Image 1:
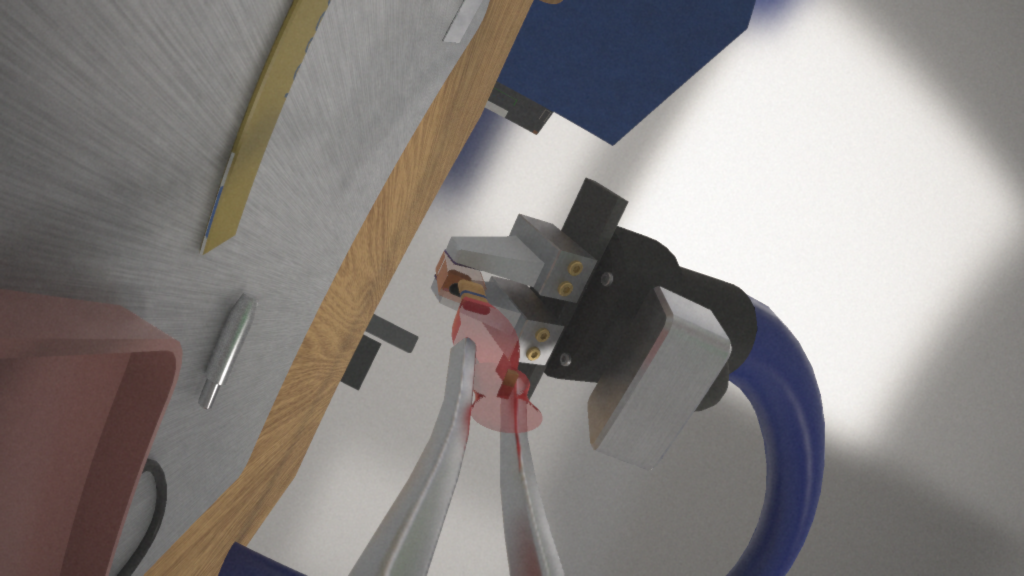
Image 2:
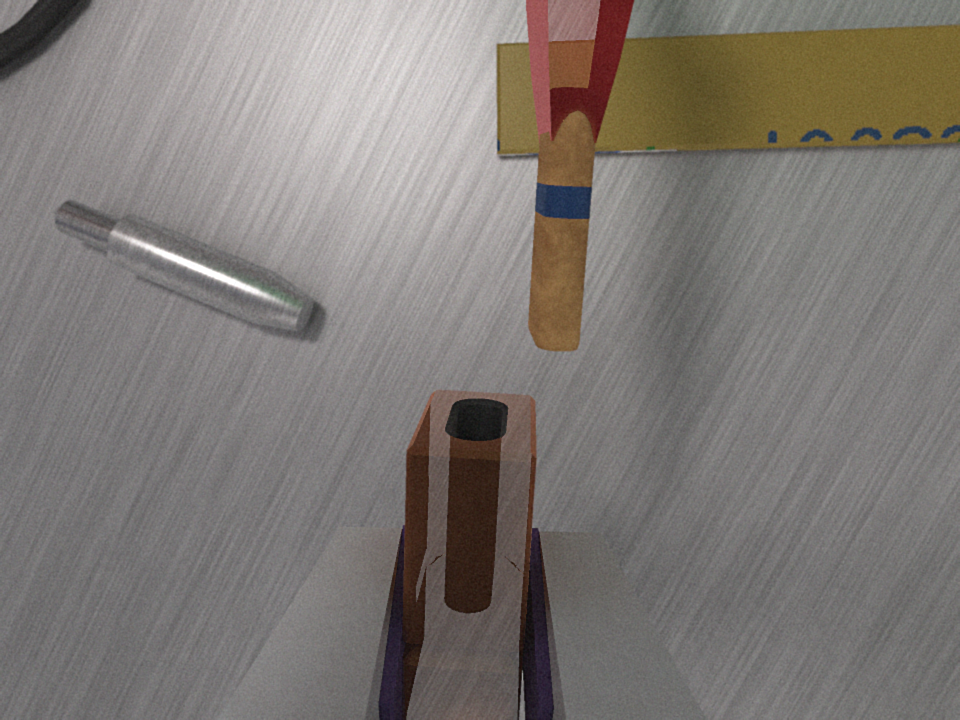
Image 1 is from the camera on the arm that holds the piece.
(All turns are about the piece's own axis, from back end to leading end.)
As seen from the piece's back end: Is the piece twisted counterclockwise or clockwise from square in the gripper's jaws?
counterclockwise
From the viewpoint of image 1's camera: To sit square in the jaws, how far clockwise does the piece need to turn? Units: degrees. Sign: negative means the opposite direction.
+24.2
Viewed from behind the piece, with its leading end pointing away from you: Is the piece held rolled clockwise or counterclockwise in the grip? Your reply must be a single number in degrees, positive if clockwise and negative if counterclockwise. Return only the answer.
-24.2
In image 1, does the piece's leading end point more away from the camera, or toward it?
away
